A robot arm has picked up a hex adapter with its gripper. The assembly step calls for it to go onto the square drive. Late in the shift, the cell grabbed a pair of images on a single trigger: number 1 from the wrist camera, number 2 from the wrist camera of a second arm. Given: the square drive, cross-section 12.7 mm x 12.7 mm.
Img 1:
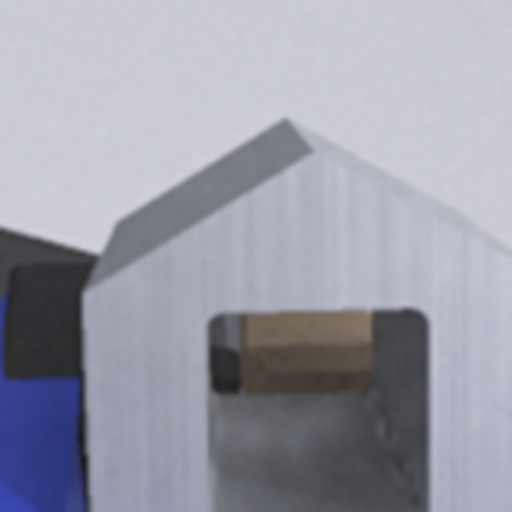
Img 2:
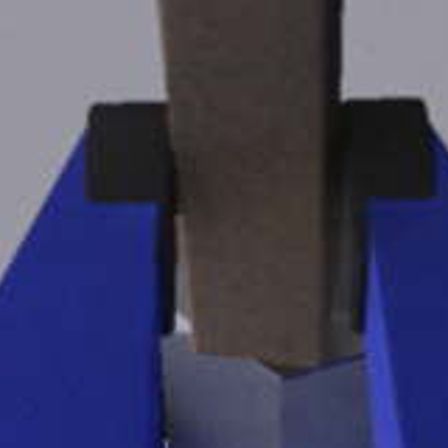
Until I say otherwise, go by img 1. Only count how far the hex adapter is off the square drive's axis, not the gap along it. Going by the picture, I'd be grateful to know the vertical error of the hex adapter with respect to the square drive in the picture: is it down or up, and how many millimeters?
Up, 9 mm
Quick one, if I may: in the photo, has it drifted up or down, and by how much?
Up, 9 mm
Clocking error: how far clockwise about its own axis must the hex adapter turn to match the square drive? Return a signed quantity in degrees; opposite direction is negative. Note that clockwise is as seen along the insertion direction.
0
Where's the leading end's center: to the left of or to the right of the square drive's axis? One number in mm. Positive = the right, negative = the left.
-3
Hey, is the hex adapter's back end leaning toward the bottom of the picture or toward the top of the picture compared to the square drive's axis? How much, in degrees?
3 degrees down
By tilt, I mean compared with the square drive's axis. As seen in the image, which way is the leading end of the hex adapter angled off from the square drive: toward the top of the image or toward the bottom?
top
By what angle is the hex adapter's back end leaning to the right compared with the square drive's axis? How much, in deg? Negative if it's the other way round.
1
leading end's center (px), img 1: [288, 314]
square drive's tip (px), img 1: [319, 424]
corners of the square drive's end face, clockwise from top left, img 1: [253, 362], [383, 359], [384, 485], [256, 488]
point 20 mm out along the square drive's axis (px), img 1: [329, 470]
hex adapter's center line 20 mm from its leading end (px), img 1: [301, 357]
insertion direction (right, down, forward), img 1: [0.06, -0.15, 0.99]
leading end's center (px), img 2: [303, 256]
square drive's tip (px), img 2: [266, 318]
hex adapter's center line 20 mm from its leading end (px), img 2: [298, 370]
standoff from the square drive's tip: 2 mm
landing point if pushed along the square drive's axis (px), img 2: [303, 245]
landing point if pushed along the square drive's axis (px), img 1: [288, 311]
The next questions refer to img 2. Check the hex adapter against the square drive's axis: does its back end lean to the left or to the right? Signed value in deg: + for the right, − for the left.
-2
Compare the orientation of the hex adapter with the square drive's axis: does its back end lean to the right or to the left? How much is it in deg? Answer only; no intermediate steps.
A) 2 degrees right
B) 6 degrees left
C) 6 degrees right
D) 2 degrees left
D
